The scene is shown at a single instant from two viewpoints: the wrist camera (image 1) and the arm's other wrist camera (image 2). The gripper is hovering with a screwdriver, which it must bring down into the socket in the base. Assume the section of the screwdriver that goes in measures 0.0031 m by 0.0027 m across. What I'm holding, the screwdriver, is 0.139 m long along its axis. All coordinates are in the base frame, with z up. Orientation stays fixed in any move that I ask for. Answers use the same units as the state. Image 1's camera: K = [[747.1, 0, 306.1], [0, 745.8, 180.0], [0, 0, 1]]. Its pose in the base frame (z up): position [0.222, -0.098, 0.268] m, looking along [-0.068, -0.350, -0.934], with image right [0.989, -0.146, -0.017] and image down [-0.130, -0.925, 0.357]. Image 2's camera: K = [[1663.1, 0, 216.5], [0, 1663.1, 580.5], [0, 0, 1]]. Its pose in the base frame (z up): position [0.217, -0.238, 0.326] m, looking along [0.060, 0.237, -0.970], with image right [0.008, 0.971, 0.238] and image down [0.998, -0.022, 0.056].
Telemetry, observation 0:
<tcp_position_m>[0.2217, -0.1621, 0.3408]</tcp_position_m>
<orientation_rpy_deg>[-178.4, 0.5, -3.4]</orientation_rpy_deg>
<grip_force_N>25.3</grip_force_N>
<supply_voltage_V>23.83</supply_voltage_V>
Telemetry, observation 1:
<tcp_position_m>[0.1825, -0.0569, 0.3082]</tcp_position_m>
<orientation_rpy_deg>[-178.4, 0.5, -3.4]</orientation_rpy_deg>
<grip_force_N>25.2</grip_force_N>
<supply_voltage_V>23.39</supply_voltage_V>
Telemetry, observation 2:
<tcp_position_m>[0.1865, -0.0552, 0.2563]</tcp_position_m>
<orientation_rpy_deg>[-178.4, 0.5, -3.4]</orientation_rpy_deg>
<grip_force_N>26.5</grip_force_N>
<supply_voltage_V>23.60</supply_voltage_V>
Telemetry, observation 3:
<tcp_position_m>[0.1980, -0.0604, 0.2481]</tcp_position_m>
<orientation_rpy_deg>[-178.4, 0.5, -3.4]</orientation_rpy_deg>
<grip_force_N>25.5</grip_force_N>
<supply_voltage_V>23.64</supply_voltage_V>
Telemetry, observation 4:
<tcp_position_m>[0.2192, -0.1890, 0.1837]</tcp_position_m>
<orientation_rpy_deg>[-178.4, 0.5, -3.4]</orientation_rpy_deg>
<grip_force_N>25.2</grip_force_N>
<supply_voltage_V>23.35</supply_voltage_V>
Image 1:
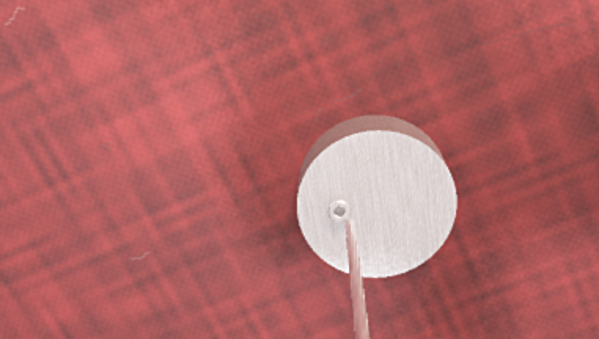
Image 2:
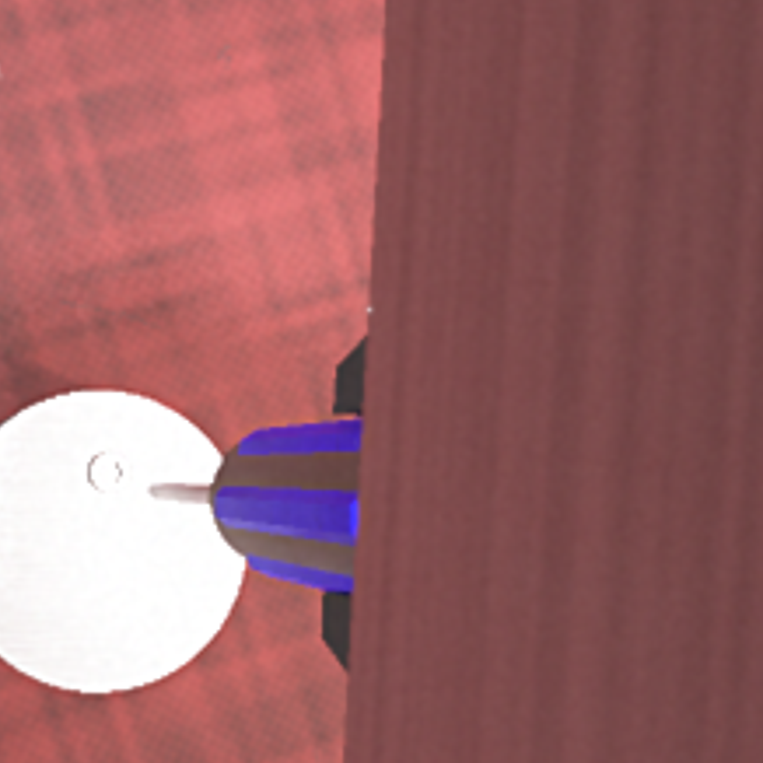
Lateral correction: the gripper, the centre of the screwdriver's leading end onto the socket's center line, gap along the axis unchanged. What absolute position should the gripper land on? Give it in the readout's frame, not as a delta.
[0.2162, -0.1926, 0.1837]
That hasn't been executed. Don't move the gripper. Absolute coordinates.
[0.2192, -0.1890, 0.1837]
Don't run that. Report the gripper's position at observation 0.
[0.2217, -0.1621, 0.3408]
